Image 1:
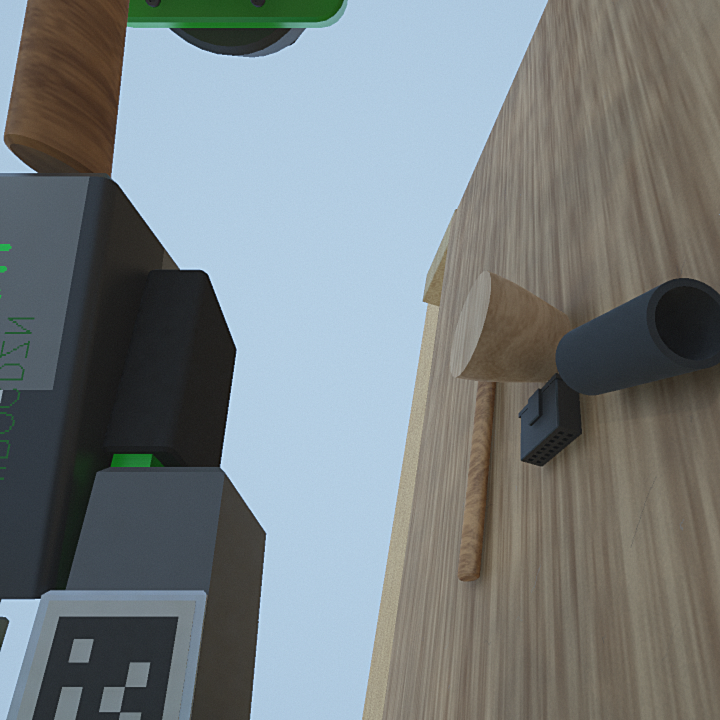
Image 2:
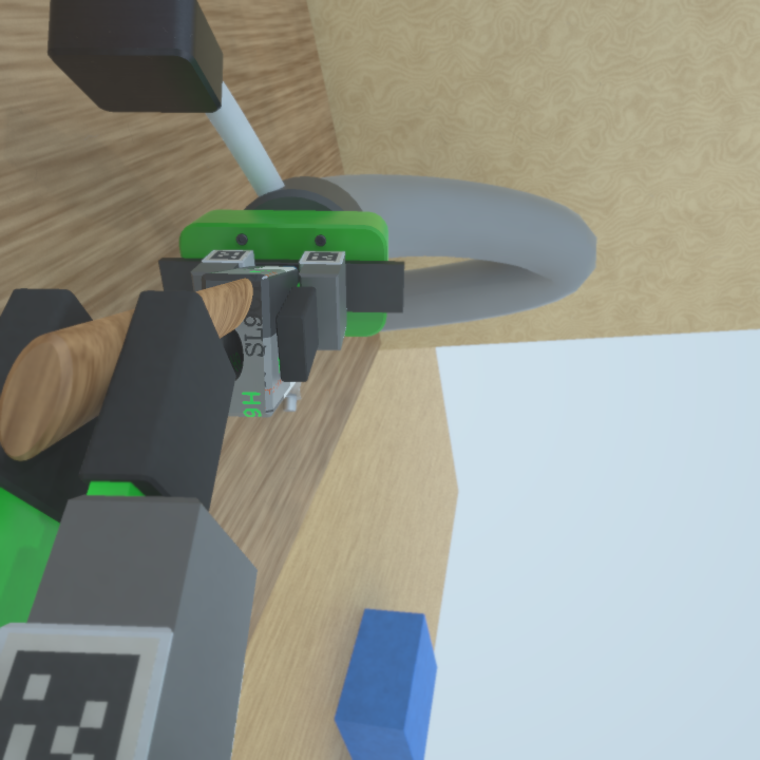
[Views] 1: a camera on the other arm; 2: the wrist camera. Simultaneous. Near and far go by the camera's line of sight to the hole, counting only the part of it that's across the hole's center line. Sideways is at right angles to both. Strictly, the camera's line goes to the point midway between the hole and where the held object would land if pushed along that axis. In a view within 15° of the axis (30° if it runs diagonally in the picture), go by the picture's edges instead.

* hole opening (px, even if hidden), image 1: (129, 252)
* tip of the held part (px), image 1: (60, 173)
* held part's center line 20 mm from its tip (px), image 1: (74, 69)
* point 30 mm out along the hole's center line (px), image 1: (148, 116)
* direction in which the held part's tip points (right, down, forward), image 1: [0.05, 0.96, -0.28]
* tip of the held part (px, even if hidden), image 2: (237, 304)
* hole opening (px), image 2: (230, 354)
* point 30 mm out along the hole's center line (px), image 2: (197, 377)
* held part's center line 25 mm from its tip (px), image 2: (214, 315)
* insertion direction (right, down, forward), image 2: [0.03, -0.24, 0.97]
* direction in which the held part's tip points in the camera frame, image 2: [-0.02, -0.24, 0.97]
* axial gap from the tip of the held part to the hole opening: 5 mm
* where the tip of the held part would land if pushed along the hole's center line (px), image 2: (241, 302)
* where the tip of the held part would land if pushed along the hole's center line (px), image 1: (54, 200)

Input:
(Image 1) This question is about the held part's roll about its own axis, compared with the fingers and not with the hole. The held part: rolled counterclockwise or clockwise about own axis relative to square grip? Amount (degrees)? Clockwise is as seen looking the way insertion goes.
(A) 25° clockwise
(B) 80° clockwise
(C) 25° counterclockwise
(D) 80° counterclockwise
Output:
A

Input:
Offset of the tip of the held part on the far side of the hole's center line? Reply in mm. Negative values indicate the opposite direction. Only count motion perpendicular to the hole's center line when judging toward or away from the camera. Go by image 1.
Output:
-12

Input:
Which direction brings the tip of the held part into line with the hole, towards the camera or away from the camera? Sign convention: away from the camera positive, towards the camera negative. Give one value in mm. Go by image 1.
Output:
12

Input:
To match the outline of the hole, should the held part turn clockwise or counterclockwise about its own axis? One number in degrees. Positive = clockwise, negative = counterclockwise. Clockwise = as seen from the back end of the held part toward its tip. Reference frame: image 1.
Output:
-25

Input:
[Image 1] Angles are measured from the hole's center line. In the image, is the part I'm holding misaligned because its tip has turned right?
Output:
Yes

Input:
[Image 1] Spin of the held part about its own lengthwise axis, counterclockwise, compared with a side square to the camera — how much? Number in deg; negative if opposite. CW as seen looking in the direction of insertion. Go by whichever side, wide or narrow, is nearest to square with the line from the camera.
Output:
33

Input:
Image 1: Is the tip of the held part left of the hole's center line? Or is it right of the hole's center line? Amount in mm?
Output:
12 mm left

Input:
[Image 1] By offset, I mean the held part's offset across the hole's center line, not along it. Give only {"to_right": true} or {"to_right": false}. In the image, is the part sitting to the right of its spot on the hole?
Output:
{"to_right": false}

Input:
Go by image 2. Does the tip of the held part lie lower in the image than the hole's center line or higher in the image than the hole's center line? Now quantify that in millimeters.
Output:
12 mm higher

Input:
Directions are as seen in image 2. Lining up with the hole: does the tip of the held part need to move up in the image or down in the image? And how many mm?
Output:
12 mm down
